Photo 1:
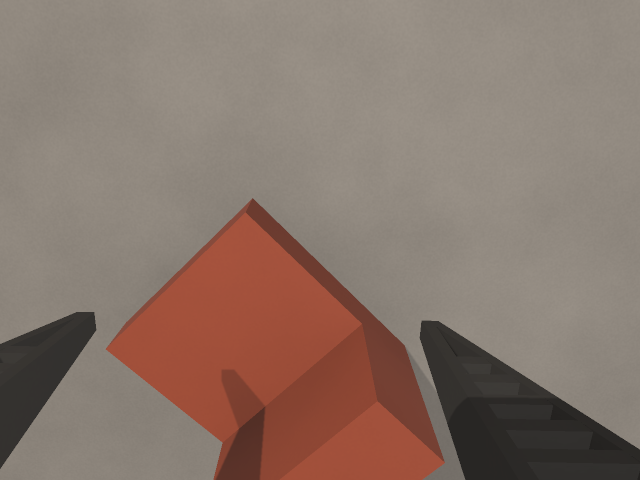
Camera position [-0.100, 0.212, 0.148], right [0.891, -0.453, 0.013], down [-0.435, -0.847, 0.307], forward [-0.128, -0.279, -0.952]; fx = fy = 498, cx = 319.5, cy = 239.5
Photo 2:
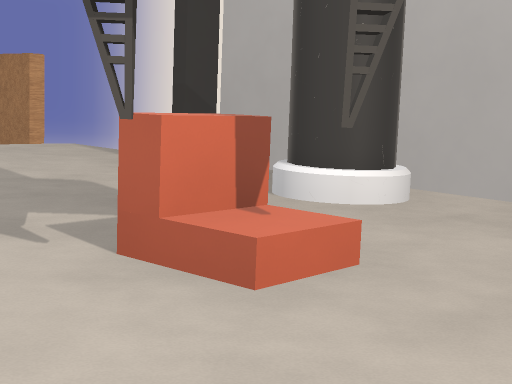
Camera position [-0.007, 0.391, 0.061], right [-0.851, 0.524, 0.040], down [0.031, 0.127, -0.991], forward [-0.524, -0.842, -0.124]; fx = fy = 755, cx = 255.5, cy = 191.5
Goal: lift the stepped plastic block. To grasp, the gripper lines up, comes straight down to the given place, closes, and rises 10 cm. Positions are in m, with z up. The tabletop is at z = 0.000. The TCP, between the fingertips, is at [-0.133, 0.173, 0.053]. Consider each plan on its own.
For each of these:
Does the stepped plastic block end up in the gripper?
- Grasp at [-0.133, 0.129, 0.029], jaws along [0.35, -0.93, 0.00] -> Yes
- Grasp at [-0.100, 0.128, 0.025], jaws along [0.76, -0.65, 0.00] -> No
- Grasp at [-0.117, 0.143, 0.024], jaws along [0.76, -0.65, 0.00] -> No
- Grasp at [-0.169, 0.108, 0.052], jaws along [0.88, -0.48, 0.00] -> No
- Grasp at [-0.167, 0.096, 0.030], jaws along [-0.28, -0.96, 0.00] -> No
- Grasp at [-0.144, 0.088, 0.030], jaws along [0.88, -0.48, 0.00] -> No
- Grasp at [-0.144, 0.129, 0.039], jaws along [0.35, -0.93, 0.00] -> Yes
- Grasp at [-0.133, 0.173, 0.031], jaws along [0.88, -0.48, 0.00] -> No
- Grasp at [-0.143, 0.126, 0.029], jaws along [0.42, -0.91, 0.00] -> Yes
